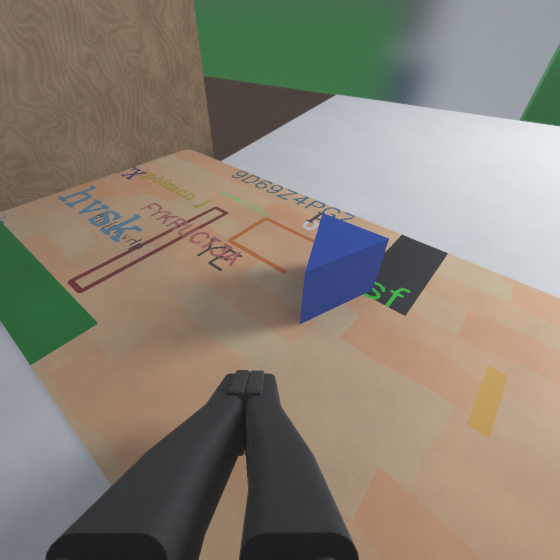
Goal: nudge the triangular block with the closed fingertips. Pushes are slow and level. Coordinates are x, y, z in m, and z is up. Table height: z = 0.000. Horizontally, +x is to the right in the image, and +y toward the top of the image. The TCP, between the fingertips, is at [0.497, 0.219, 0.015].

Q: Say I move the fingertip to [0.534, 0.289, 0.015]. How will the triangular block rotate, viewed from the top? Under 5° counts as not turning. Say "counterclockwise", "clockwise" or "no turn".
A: clockwise

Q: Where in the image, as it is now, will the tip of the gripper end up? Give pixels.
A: [320, 281]

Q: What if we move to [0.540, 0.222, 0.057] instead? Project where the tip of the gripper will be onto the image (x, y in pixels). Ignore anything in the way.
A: [375, 331]
